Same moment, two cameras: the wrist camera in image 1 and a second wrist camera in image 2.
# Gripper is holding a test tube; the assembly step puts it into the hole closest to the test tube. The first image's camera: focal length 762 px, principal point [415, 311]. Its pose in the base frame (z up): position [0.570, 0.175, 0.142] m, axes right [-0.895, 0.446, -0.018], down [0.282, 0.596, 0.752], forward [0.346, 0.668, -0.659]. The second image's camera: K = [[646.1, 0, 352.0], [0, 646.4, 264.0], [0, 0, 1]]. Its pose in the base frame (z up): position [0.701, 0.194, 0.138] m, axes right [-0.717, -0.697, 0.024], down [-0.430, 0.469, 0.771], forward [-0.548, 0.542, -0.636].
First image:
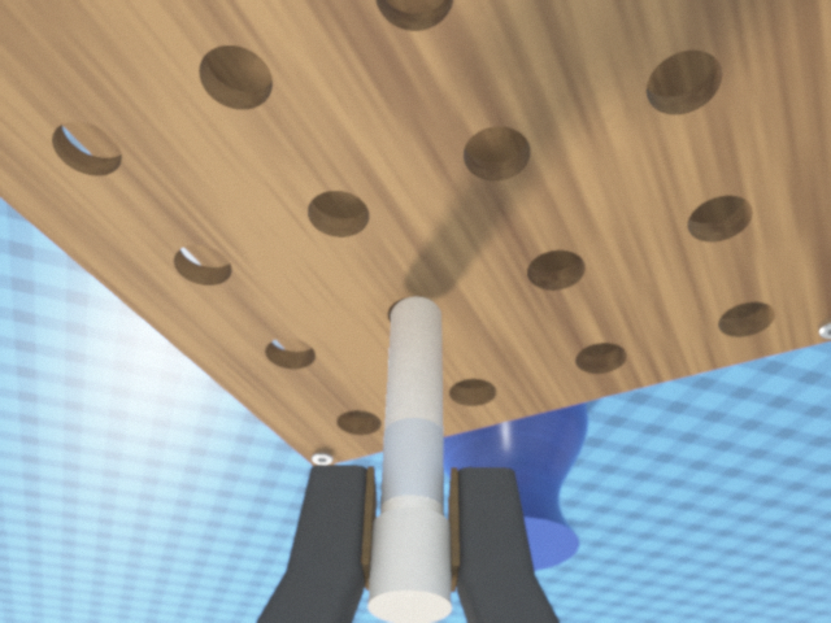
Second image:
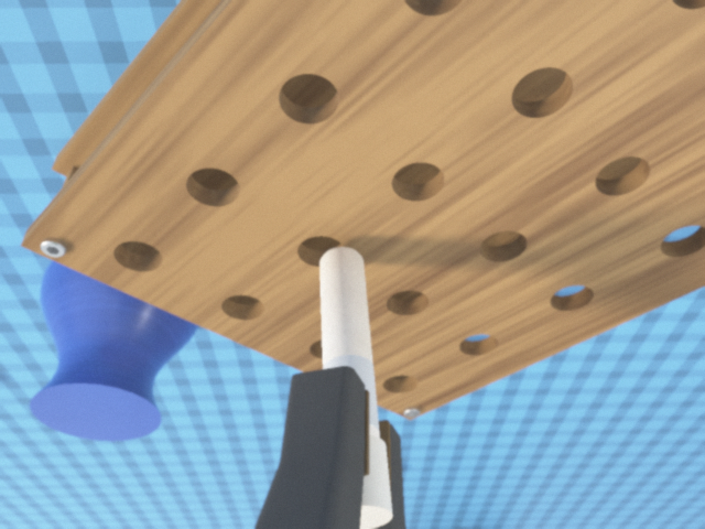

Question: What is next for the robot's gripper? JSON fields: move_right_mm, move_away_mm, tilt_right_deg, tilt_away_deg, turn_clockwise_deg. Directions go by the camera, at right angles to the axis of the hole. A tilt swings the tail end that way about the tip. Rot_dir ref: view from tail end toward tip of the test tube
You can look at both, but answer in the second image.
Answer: {"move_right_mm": -4.7, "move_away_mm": 1.2, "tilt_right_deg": -2, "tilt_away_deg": 1, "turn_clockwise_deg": 0}

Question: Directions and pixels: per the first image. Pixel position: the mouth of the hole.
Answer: [414, 315]

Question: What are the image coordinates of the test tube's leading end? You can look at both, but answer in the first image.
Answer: [416, 312]

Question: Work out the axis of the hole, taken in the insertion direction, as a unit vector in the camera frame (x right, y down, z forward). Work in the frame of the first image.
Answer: [0.02, -0.75, 0.66]

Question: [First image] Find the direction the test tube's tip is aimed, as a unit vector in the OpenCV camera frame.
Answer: [0.02, -0.73, 0.69]

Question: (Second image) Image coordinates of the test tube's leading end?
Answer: [341, 260]

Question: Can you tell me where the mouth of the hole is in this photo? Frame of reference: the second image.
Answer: [321, 251]

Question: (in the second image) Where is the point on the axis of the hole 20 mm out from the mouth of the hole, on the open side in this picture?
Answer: [320, 322]

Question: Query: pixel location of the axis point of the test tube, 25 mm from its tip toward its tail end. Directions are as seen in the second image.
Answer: [347, 353]

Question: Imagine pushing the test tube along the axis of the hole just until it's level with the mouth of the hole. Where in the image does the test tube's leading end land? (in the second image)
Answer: [341, 248]

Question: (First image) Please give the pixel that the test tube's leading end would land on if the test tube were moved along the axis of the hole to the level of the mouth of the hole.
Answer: [417, 299]

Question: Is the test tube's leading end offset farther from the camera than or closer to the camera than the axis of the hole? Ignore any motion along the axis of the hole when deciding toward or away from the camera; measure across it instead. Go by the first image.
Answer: Closer
